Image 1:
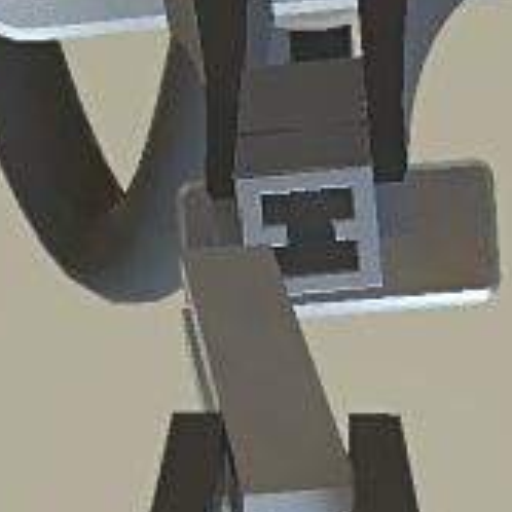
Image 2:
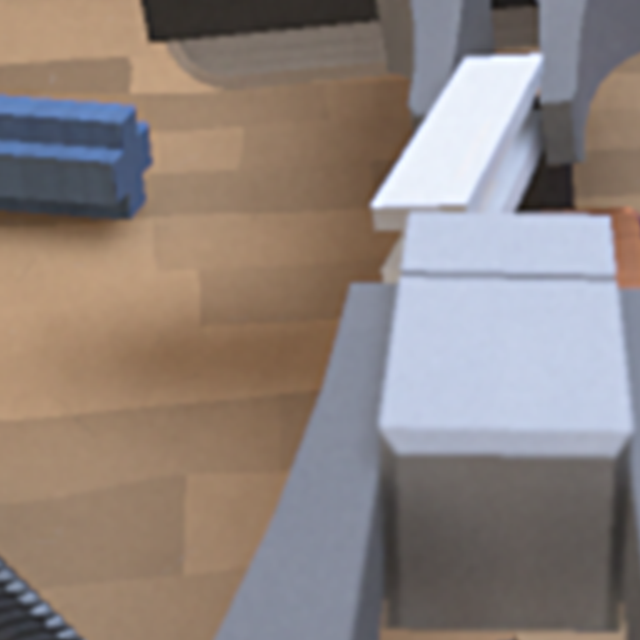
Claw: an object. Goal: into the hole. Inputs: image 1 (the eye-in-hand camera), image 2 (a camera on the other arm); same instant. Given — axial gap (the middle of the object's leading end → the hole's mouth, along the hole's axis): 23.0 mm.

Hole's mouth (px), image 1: (309, 233)
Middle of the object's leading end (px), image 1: (225, 287)
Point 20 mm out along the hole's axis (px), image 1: (311, 321)
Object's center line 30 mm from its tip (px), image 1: (275, 451)
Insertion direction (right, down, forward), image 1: [-0.03, -0.62, 0.79]
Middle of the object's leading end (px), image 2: (425, 249)
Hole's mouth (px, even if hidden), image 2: (508, 301)
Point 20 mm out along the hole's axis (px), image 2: (510, 201)
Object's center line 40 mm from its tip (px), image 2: (504, 102)
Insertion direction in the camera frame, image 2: [0.04, 0.52, -0.86]
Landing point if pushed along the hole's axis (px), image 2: (410, 369)
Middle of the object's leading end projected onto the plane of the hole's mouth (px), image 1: (233, 188)
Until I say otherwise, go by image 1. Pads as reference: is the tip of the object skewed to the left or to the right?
Left
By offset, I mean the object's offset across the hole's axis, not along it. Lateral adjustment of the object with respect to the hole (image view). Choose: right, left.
Right
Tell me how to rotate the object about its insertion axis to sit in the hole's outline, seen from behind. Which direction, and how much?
Counterclockwise, 7 degrees
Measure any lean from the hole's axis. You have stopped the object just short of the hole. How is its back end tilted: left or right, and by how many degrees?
Right, 10°
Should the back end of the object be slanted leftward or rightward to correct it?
It should be slanted leftward.
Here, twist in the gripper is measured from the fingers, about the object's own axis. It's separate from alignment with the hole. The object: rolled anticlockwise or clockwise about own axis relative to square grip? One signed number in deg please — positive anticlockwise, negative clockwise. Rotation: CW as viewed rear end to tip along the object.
0
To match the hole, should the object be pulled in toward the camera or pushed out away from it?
Pushed out
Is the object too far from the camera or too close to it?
Too close to the camera, by 5 mm.
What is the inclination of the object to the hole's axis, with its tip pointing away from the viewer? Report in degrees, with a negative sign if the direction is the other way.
1
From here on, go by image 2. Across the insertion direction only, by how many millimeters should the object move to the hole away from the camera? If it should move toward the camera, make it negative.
-7 mm
